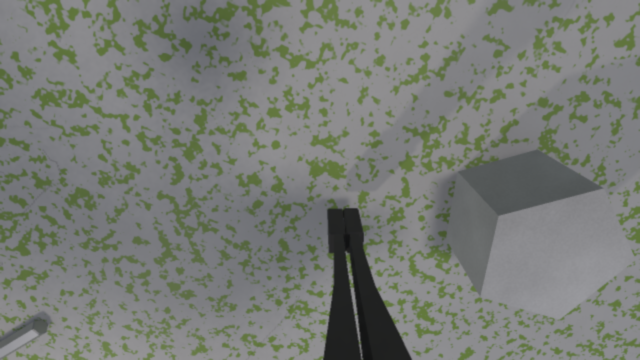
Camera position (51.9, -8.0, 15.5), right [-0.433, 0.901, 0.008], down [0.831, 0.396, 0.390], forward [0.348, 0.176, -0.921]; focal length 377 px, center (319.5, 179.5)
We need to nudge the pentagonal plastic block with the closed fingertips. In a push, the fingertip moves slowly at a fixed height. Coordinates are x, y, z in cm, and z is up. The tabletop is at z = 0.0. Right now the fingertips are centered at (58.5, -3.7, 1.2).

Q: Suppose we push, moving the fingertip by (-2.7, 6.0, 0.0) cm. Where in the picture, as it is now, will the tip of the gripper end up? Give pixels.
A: (494, 220)

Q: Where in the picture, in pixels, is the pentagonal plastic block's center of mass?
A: (525, 229)

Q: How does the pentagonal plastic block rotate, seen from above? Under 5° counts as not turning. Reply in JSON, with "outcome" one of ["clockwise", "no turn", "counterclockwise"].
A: {"outcome": "no turn"}

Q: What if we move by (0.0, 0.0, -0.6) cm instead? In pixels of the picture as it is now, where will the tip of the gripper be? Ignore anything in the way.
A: (341, 210)
